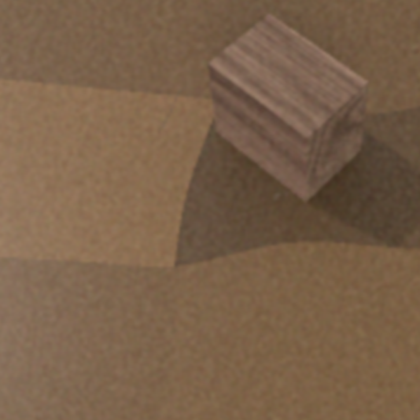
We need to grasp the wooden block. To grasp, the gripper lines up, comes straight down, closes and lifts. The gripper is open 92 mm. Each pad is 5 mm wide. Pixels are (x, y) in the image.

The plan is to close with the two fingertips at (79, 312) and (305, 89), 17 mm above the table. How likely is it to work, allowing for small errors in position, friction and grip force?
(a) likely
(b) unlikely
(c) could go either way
b
